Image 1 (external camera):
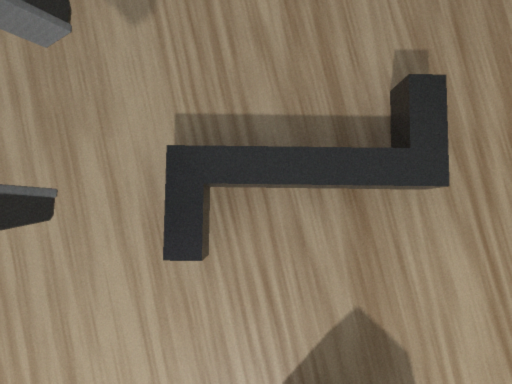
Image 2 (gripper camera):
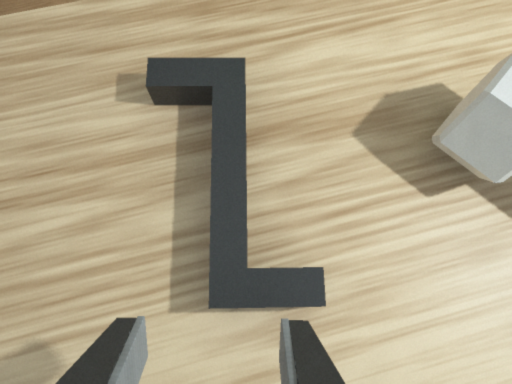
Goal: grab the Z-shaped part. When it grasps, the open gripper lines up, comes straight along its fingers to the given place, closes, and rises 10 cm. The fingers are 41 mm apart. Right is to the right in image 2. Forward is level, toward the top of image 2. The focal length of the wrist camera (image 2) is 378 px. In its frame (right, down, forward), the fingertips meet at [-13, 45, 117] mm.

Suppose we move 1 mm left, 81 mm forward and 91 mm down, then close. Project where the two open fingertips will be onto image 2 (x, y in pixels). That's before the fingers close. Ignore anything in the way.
[194, 179] and [263, 180]

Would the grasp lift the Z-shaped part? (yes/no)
yes

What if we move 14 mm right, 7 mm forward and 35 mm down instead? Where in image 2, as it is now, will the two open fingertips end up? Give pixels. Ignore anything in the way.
[205, 309] and [306, 311]

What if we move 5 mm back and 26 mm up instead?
[117, 370] and [289, 372]
